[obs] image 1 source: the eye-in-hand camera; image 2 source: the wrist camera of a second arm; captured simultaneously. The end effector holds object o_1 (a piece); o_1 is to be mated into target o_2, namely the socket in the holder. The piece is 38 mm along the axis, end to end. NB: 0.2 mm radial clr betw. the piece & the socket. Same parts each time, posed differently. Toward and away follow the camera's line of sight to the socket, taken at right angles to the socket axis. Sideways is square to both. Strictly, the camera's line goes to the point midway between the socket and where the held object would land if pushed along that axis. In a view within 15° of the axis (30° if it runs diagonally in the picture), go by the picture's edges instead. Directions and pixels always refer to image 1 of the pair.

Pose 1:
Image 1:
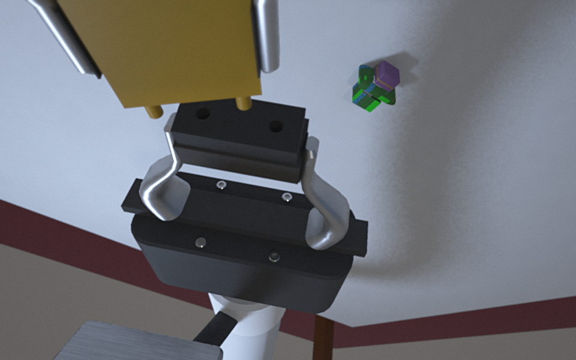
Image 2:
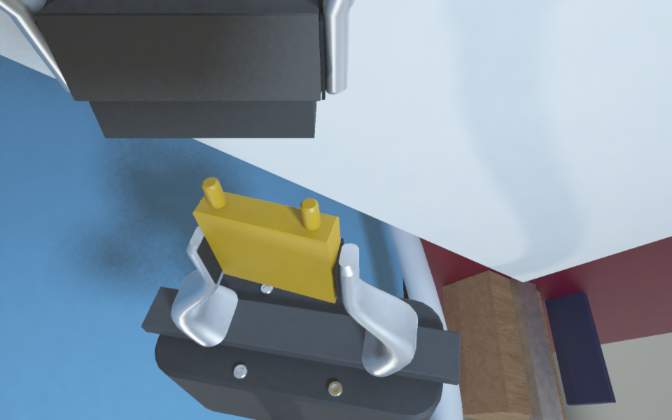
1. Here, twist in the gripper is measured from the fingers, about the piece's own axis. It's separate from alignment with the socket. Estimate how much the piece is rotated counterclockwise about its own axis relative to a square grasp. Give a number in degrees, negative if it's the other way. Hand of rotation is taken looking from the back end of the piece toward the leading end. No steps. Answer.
+7

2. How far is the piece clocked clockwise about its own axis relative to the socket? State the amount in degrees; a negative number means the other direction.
-18

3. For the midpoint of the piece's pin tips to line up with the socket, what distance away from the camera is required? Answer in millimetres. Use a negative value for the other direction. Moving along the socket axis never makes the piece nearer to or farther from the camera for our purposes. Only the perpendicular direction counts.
+2.9

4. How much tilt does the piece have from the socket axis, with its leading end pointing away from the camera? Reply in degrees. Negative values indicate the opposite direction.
-8

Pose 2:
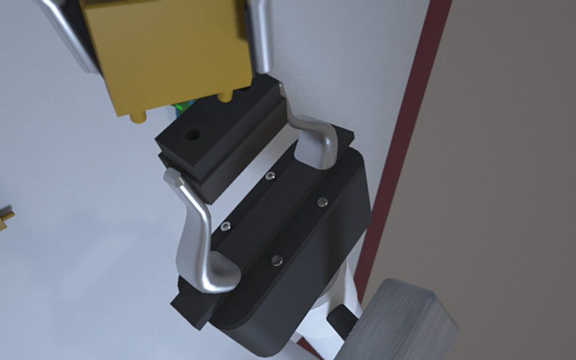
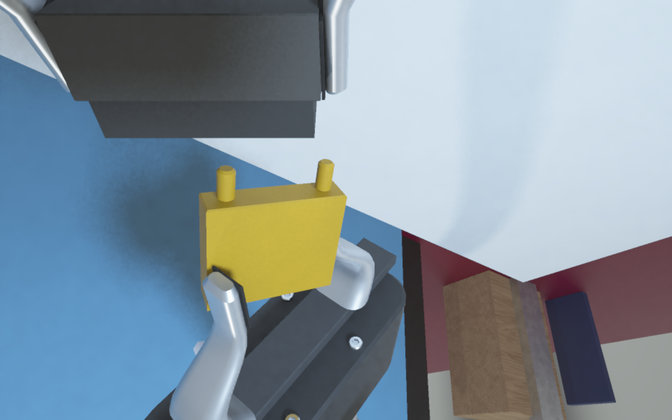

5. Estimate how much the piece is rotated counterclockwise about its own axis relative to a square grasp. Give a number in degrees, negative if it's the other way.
+28

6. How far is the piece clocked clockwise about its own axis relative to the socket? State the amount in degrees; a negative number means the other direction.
+25

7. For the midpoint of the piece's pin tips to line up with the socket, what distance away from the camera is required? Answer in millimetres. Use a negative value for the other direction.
+6.6

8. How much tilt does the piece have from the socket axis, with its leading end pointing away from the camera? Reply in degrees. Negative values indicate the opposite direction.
+6

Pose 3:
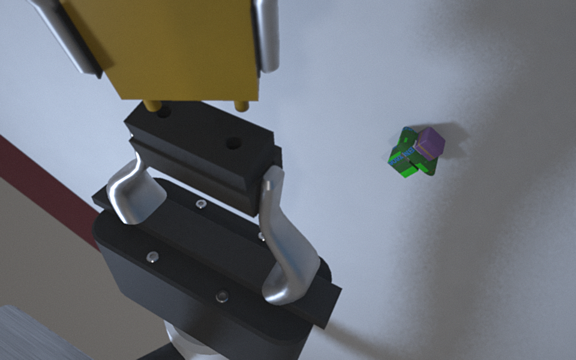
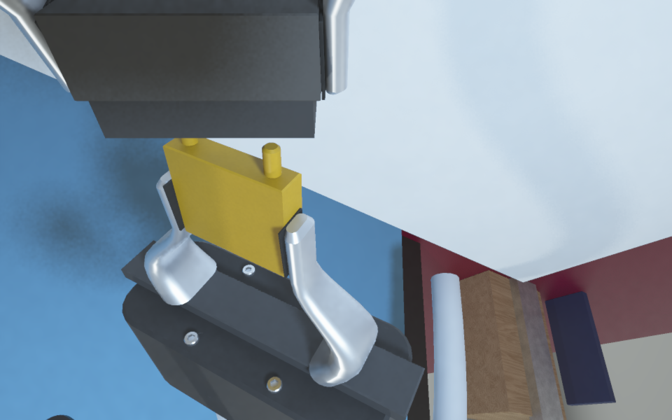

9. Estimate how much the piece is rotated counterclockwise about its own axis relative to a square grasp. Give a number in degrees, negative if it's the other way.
0

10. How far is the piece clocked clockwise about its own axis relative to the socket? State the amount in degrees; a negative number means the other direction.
-28

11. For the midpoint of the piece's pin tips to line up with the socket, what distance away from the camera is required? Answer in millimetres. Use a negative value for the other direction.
-1.9

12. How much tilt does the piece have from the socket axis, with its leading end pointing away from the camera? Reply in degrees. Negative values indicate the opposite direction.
+3

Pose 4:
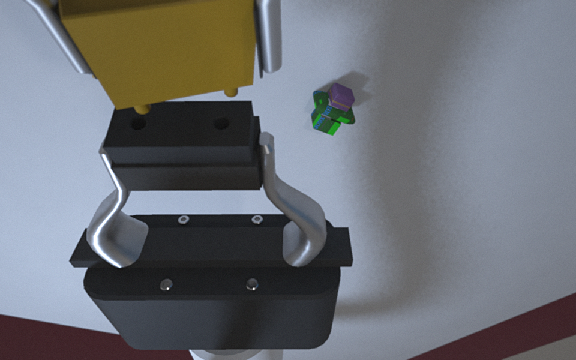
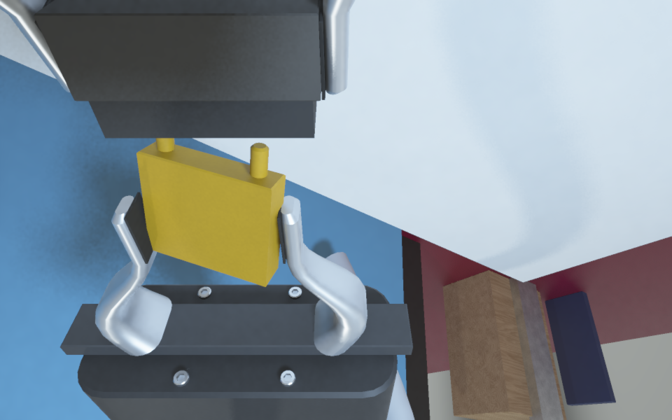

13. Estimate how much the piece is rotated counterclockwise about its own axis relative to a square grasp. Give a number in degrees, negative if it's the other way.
+17

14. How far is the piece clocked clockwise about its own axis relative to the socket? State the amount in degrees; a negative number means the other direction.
-17

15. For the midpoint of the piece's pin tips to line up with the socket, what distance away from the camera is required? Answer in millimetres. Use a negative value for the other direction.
-1.3

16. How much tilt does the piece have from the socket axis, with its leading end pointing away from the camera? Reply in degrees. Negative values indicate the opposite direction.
+12

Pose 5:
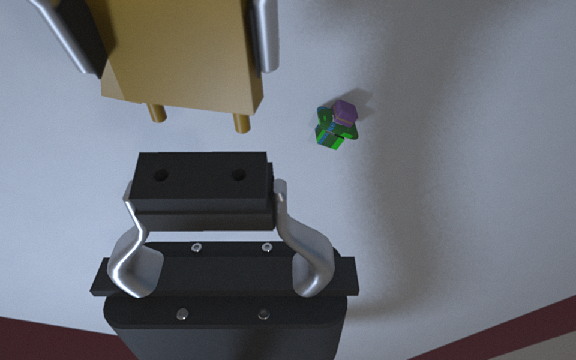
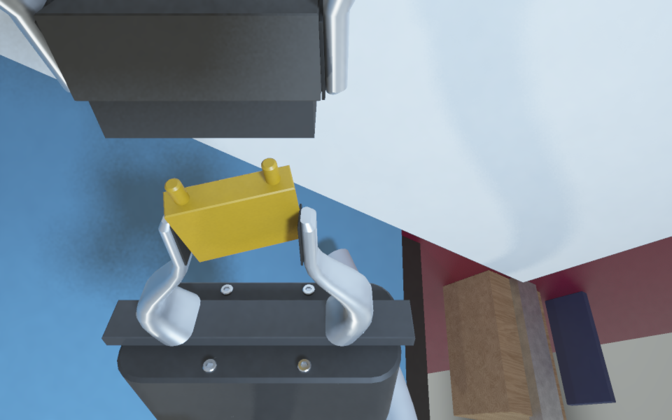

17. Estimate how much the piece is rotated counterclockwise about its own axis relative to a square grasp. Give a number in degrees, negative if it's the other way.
-14

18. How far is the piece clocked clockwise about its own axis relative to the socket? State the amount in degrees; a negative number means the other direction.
+14

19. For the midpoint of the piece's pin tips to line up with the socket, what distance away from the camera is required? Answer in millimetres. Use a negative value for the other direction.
-2.3

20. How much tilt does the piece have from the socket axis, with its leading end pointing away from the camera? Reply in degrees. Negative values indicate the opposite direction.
-16
